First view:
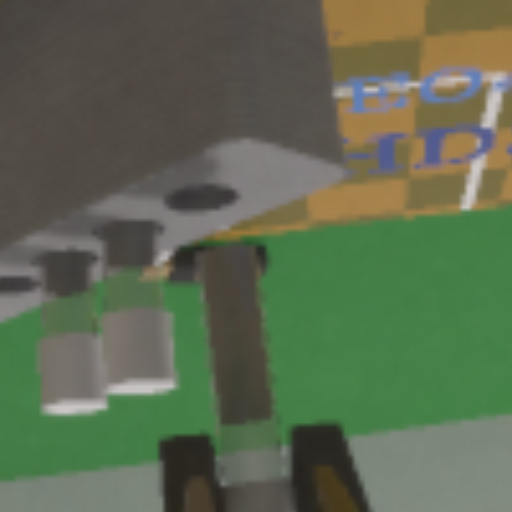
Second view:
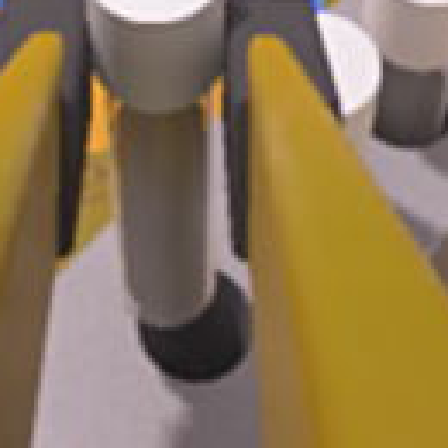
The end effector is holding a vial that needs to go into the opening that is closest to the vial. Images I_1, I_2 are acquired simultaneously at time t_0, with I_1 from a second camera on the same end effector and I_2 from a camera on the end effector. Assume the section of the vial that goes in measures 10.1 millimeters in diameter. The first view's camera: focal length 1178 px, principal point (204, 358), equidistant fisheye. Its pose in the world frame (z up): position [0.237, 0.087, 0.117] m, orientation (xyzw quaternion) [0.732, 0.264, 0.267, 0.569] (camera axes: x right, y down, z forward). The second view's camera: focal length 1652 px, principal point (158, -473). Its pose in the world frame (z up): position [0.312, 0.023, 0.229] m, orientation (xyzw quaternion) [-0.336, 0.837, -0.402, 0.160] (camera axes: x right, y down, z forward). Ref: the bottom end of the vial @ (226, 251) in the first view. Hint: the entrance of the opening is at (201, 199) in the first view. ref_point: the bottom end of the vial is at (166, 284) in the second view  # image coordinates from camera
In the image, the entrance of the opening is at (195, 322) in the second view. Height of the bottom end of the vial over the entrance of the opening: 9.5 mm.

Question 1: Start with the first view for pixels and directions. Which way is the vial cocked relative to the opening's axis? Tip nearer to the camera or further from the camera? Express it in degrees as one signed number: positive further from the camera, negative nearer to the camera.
-4
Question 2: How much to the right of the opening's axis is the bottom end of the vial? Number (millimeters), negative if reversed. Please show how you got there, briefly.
Tip at (226, 251), opening at (201, 199)
Gap along the axis ≈ 9.5 mm
Pushed straight in, it lands at (220, 196)
Its miss has a component of 19.7 px to the right
Scale that way ≈ 6.07 px/mm
Offset = 19.7 / 6.07 = 3.2 mm
=> 3.2
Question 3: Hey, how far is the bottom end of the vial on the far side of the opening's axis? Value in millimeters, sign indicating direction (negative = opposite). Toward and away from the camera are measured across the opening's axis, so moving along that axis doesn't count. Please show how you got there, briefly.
The first view: tip at (226, 251), opening at (201, 199)
The second view: tip at (166, 284), opening at (195, 322)
Let g be the gap along the axis, d the offset away from the first view's camera, and s the offset to the right in the first view
s ≈ 3.3 mm
In the first view it looks 8.8 mm out along the axis: 0.94 g + 0.34 d = 8.8
In the second view it looks 3.4 mm out along the axis: 0.43 g + 0.9 d - 0.08 s = 3.4
Solving: g = 9.5 mm, d = -0.5 mm
=> -0.5
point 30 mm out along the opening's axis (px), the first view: (218, 377)
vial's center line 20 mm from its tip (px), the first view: (240, 372)
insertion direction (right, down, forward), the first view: [-0.09, -0.97, 0.21]
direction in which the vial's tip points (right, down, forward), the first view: [-0.11, -0.98, 0.15]
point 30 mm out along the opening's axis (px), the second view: (200, 173)
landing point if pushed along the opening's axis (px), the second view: (165, 328)
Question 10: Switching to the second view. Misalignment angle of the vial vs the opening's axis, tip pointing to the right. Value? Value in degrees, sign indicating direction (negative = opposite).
1
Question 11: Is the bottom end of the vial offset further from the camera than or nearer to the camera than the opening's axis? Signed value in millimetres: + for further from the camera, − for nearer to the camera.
-0.8
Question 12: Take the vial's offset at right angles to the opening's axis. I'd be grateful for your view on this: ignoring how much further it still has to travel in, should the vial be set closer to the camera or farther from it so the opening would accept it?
farther
